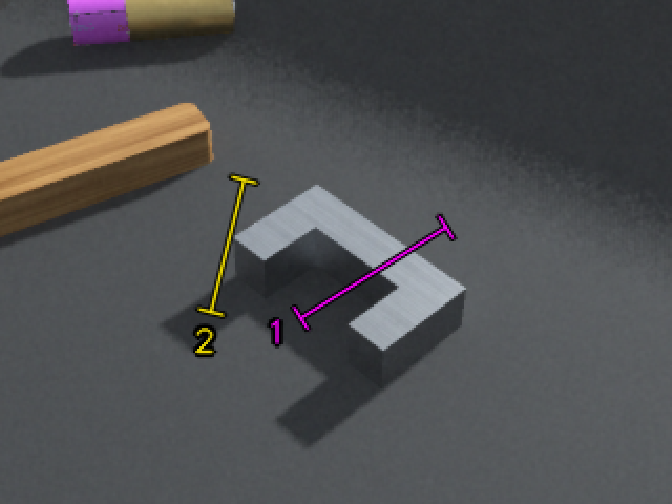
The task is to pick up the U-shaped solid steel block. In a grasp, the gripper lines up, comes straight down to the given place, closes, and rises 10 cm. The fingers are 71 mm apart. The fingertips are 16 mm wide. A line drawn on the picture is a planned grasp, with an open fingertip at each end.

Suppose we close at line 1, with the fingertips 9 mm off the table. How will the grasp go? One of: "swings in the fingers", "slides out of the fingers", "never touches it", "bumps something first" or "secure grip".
secure grip
